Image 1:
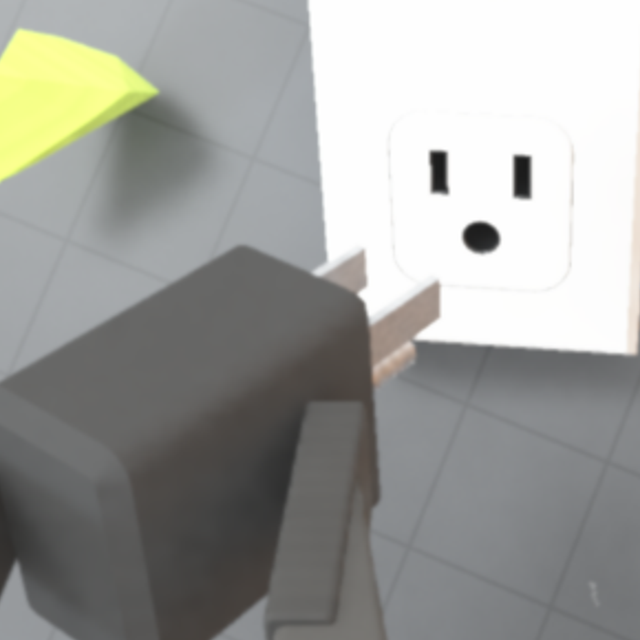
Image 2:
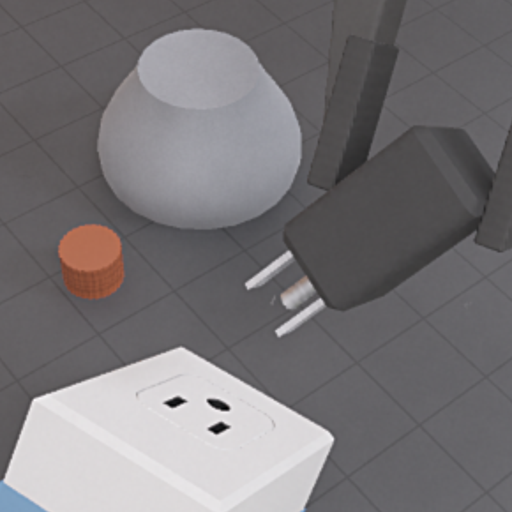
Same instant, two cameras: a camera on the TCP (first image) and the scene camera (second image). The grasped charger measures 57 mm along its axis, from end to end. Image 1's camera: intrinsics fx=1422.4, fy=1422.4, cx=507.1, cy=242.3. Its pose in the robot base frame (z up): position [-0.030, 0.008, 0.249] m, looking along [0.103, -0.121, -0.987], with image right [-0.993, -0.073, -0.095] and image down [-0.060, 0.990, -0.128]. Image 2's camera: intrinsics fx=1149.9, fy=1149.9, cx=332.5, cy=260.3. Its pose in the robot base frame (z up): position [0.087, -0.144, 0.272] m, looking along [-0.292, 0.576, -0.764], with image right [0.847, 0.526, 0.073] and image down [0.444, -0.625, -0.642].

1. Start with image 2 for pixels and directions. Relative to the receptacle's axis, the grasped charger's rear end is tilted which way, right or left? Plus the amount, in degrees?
Right, 28°
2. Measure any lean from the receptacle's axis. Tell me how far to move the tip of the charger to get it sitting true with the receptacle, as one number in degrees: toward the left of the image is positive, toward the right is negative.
-28°
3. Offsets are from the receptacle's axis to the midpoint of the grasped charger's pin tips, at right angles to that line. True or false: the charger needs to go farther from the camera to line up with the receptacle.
True
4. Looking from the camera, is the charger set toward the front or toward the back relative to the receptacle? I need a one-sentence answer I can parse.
It is set toward the front.
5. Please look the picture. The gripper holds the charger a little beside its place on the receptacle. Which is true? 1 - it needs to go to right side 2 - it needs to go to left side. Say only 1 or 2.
2
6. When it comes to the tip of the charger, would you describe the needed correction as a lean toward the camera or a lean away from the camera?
Toward
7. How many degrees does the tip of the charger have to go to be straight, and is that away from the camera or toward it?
10°, toward the camera
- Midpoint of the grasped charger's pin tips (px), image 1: [402, 311]
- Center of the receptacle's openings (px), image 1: [480, 204]
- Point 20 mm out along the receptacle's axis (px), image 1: [461, 272]
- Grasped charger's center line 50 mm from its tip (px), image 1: [108, 515]
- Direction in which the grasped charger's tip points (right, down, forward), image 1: [0.60, -0.41, 0.69]
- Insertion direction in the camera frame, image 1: [0.12, -0.50, 0.86]
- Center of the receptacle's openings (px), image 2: [207, 410]
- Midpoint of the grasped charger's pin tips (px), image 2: [276, 305]
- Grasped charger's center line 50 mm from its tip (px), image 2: [446, 181]
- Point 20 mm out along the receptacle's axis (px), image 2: [237, 337]
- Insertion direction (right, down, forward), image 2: [-0.38, 0.89, 0.26]
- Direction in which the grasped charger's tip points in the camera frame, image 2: [-0.75, 0.55, 0.36]
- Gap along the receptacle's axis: 31.8 mm
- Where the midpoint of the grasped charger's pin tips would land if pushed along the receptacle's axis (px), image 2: [227, 423]
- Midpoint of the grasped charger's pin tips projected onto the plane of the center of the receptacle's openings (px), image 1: [440, 199]
